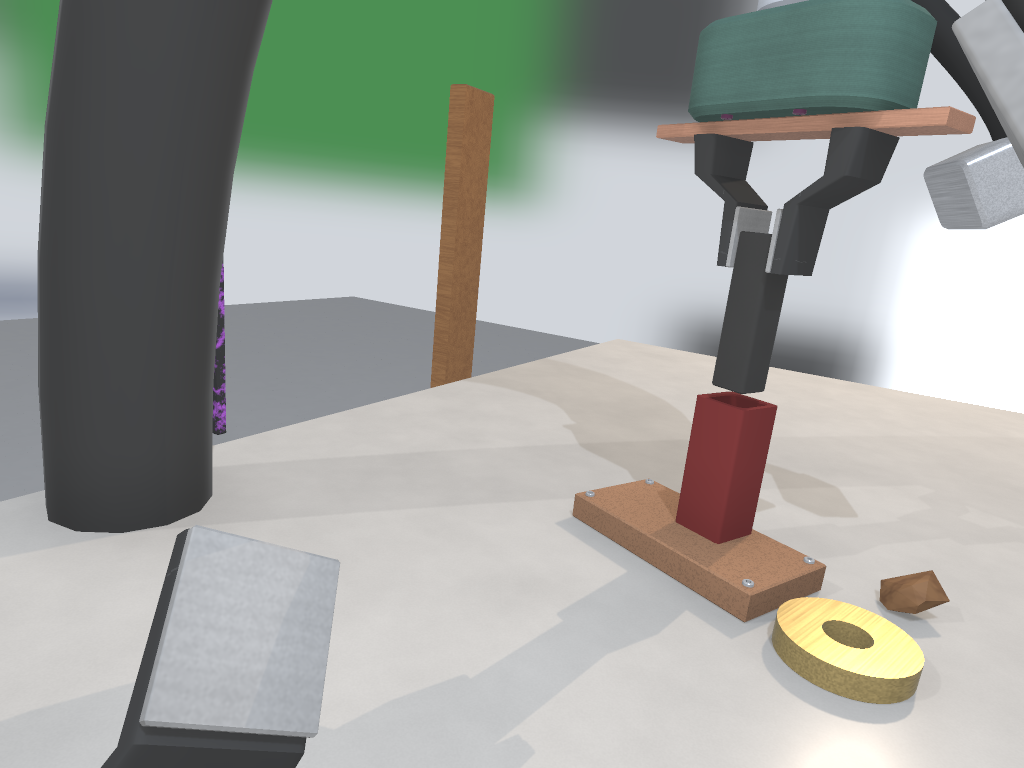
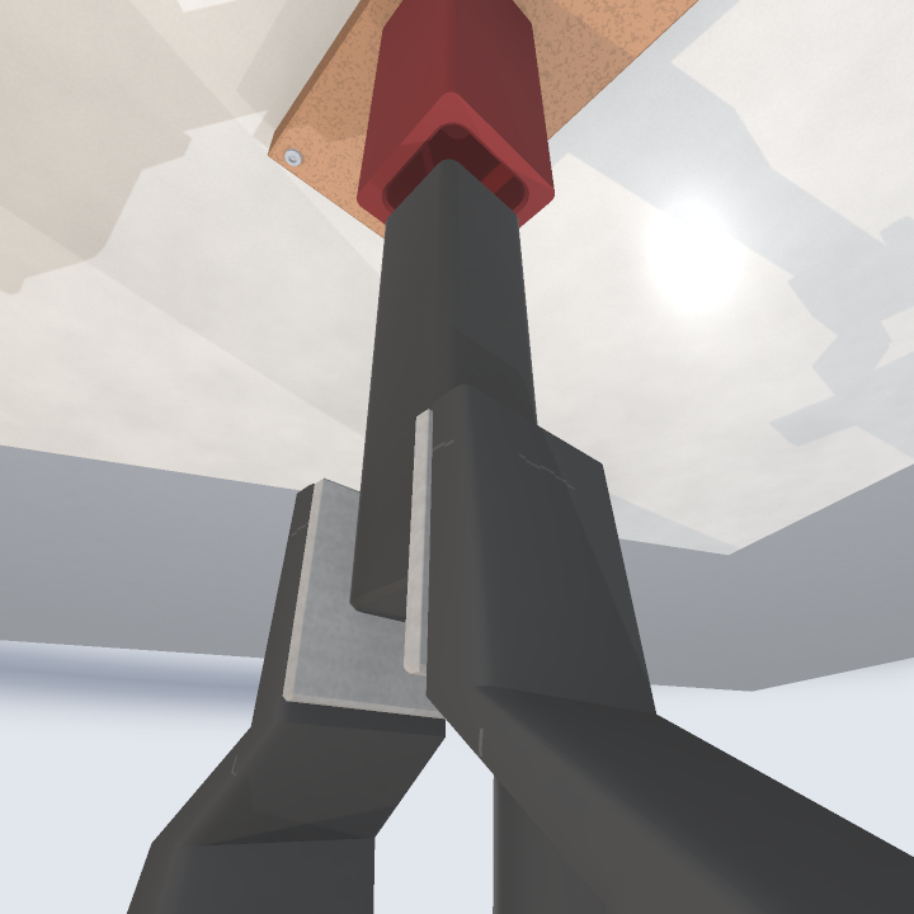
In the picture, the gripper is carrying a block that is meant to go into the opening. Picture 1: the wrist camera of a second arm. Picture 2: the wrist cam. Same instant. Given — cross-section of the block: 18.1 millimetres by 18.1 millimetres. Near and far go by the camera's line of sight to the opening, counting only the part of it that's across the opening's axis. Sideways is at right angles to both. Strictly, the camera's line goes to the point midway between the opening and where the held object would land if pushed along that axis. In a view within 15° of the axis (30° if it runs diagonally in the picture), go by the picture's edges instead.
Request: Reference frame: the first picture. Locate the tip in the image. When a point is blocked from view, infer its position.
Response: (737, 388)
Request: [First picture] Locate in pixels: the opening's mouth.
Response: (737, 400)
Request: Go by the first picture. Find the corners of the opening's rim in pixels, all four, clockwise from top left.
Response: (706, 396), (732, 393), (768, 404), (741, 408)
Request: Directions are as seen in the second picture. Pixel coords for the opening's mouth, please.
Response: (455, 197)
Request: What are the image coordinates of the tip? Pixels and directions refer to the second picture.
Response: (451, 220)
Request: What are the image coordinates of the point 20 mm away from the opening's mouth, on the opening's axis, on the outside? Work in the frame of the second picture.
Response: (454, 272)
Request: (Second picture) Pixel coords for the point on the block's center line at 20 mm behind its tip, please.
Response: (451, 300)
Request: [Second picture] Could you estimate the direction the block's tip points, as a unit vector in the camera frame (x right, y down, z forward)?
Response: [-0.01, -0.85, 0.52]
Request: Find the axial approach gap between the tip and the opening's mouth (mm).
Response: 5.7 mm
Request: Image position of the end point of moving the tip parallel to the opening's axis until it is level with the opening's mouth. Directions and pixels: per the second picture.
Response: (452, 200)
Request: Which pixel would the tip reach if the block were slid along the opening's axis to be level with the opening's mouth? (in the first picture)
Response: (735, 399)
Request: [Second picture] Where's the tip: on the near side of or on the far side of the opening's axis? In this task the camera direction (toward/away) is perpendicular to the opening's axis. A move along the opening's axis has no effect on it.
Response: Far side
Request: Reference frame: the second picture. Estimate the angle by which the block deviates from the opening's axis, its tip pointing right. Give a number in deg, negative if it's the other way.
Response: -1
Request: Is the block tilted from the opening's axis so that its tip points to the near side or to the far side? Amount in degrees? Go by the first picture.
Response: 0 degrees
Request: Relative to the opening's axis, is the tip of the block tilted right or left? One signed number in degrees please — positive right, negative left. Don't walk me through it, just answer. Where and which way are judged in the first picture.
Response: 0
